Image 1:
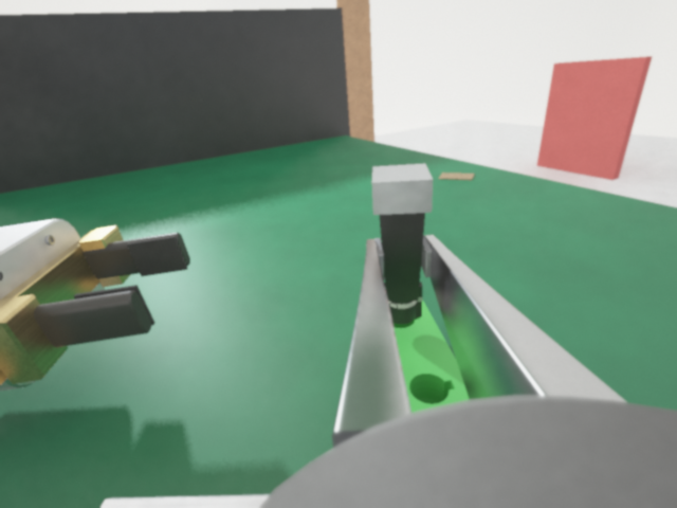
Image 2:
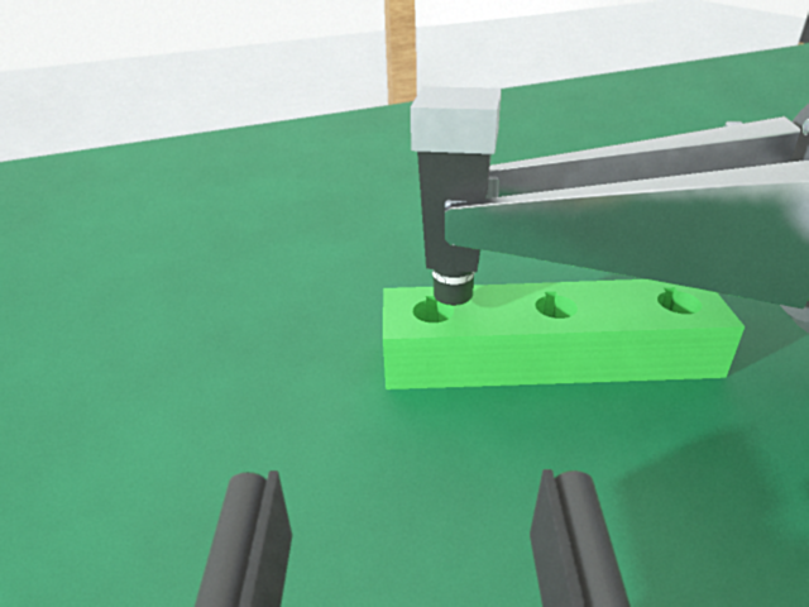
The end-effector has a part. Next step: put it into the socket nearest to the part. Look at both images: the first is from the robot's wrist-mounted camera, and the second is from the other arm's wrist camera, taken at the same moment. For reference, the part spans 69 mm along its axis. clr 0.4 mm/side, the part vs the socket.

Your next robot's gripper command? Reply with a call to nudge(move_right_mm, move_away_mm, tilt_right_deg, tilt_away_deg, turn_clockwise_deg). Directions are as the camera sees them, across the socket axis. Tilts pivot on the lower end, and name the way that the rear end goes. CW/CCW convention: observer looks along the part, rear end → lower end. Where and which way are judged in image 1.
nudge(-0.7, 7.1, 0, 0, -12)
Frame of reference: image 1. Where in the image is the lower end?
(401, 315)
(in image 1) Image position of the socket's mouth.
(399, 318)
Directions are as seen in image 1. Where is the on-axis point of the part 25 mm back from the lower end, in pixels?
(400, 270)
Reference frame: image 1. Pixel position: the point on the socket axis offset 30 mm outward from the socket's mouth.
(399, 267)
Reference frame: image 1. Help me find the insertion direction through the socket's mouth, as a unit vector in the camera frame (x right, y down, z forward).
[0.08, 0.89, 0.45]
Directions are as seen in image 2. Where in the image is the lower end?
(453, 294)
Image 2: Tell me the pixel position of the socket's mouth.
(433, 310)
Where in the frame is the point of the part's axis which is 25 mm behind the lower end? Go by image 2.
(454, 232)
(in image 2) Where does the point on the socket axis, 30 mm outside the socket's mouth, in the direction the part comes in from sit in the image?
(433, 238)
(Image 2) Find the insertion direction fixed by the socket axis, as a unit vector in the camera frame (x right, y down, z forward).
[0.03, 0.82, 0.57]
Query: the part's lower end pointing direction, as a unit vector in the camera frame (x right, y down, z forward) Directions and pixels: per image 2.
[0.03, 0.82, 0.57]
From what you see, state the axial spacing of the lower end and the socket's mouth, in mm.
7.4
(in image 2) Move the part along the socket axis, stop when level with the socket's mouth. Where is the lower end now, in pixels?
(452, 311)
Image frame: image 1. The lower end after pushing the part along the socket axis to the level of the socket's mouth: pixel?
(401, 327)
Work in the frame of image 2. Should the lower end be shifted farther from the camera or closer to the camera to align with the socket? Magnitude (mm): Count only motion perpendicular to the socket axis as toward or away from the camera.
0.5 mm farther
